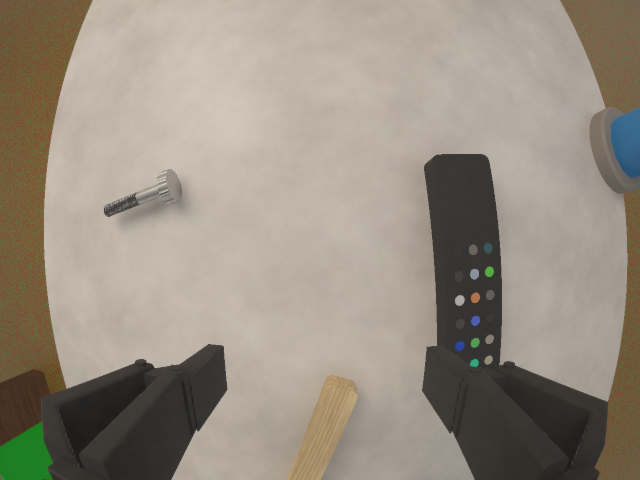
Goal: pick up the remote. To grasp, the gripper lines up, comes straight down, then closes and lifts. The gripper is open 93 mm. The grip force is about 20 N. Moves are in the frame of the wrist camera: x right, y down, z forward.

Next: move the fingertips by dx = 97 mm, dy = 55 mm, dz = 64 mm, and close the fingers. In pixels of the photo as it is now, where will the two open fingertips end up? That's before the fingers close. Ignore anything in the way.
[392, 399] and [501, 384]

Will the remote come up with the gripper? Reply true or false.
true

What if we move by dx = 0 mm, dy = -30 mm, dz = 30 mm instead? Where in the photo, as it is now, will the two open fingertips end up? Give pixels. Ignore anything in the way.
[238, 294] and [409, 295]

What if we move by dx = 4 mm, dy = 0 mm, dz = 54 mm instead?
[257, 334] and [403, 334]

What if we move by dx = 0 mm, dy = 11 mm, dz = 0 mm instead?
[227, 388] and [422, 389]

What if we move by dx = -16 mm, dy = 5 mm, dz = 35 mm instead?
[218, 349] and [377, 354]

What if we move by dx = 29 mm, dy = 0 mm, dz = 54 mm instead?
[295, 335] and [438, 332]

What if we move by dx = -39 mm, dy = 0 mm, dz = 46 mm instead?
[190, 333] and [336, 341]

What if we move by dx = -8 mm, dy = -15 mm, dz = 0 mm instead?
[207, 337] and [411, 340]
